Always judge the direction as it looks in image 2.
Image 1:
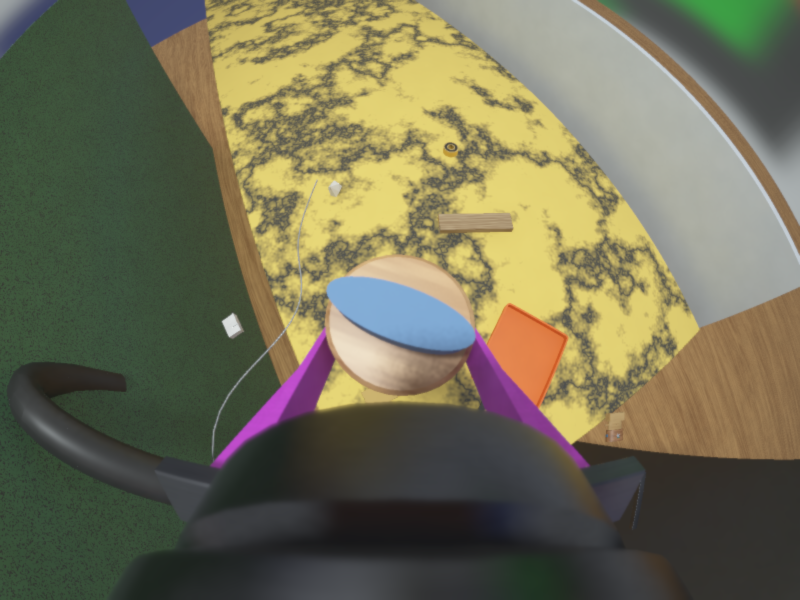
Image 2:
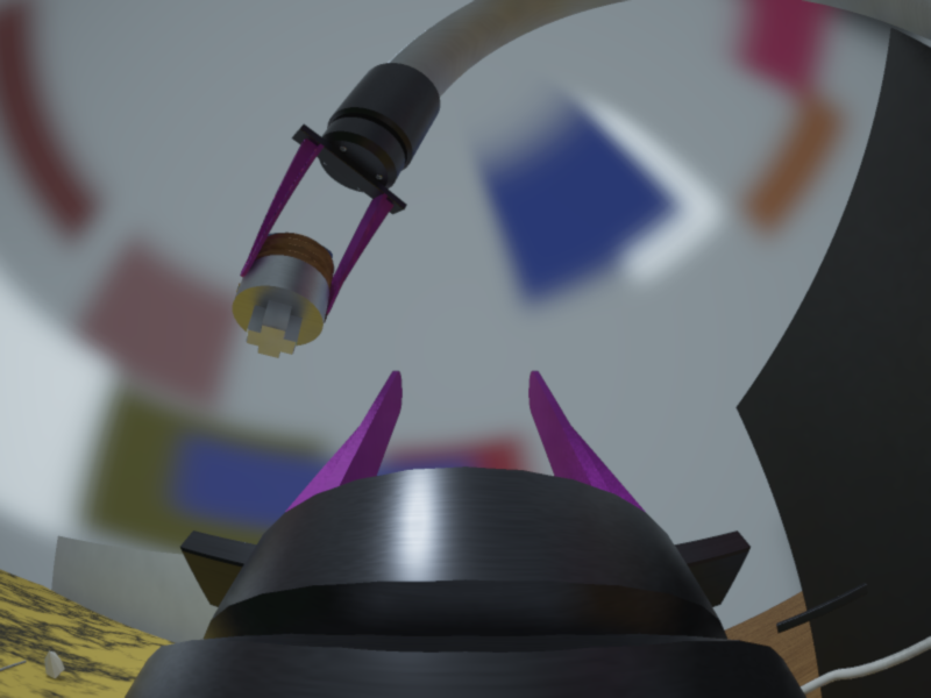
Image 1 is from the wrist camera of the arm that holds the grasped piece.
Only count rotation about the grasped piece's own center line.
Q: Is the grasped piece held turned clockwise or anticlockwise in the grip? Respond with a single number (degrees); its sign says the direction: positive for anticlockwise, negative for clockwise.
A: 20
